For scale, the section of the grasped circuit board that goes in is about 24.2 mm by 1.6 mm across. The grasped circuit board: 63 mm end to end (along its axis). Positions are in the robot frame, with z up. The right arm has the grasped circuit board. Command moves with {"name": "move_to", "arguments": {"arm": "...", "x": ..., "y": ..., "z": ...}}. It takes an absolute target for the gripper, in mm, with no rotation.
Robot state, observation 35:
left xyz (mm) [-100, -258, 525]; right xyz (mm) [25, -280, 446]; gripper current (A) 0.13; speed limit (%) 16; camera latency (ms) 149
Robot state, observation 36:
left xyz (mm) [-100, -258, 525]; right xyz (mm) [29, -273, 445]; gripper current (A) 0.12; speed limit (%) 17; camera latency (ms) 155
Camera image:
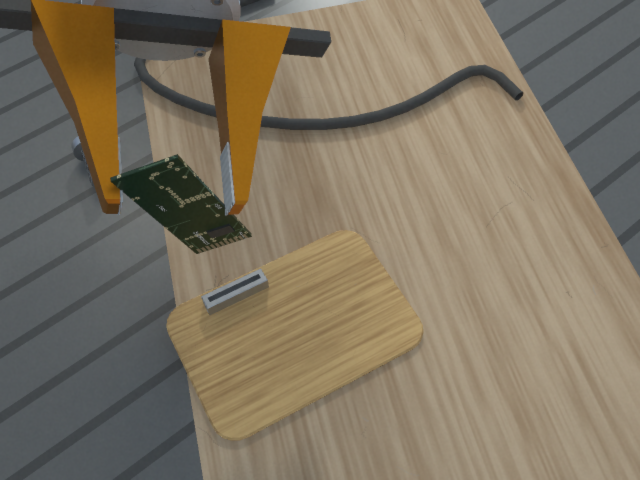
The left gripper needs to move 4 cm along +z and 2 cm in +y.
{"name": "move_to", "arguments": {"arm": "left", "x": -100, "y": -238, "z": 565}}
